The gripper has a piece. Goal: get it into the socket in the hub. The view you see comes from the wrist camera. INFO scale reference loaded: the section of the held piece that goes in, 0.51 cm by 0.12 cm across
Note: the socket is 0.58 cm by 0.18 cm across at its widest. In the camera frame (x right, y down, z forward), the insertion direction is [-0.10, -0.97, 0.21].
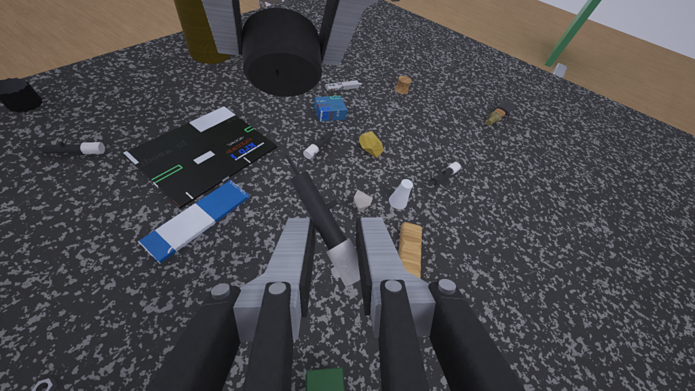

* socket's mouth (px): (277, 73)
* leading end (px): (287, 155)
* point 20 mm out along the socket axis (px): (279, 112)
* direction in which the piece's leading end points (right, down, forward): [-0.50, -0.85, 0.13]
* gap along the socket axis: 42.0 mm
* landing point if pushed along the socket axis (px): (282, 71)
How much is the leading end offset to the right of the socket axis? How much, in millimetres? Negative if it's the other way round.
2.5
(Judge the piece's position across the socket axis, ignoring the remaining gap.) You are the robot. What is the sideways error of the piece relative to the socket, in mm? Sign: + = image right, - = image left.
+2.5 mm
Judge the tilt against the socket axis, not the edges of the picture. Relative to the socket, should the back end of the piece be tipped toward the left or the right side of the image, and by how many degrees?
Toward the left side, 25 degrees
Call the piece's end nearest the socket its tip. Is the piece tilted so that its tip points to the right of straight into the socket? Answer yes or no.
no
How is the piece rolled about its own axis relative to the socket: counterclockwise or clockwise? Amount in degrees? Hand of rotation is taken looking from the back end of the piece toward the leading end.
Unclear from this view: somewhere between 15° clockwise and 18° counterclockwise. I'd look again from closer, or from another side.
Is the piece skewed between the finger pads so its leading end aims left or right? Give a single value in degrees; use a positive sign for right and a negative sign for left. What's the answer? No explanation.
-29
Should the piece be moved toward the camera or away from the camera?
away from the camera
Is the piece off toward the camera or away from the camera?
toward the camera
